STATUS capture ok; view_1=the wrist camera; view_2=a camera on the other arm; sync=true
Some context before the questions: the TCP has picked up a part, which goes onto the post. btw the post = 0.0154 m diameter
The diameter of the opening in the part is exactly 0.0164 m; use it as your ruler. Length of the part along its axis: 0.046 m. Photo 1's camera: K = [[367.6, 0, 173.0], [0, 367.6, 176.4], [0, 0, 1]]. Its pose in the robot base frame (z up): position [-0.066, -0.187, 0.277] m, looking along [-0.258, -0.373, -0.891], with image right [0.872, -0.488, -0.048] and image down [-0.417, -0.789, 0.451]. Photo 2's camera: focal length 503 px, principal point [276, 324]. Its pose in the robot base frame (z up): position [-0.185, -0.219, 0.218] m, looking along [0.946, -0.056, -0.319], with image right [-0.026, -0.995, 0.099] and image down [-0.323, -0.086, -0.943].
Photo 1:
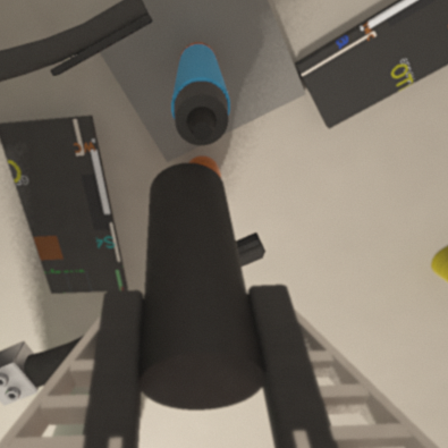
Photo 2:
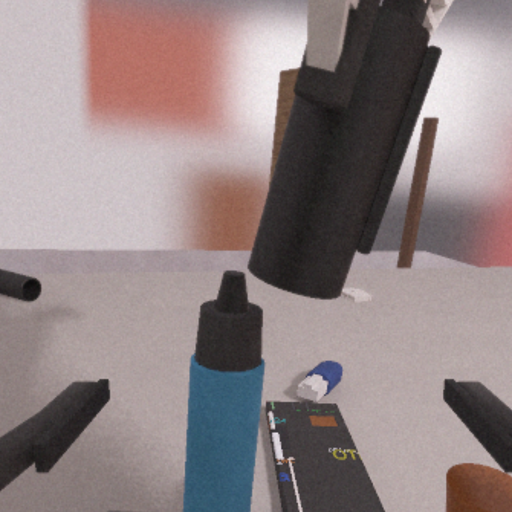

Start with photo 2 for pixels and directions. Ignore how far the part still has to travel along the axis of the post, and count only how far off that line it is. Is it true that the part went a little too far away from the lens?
No
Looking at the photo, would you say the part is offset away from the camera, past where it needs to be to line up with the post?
No
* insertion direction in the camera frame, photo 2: [-0.10, 0.94, 0.32]
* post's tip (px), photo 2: [234, 273]
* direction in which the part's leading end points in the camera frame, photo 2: [-0.28, 0.90, 0.33]
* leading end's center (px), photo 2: [293, 280]
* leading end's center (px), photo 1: [187, 192]
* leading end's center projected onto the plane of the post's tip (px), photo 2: [292, 290]
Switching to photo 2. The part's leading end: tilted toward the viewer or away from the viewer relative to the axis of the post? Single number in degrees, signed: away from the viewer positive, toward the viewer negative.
+1
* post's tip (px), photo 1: [202, 131]
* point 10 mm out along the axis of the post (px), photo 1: [203, 147]
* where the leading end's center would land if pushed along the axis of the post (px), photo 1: [187, 189]
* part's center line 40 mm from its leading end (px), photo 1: [198, 343]
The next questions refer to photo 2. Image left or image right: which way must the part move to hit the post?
Image left
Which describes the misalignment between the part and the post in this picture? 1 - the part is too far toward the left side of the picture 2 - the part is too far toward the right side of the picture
2
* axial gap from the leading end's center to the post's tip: 2 mm
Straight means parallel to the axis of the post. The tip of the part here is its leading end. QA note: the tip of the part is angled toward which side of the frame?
Left
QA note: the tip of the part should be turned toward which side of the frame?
Right
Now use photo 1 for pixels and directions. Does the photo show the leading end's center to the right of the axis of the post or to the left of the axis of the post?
left
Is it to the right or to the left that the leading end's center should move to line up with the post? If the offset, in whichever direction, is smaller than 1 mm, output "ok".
right
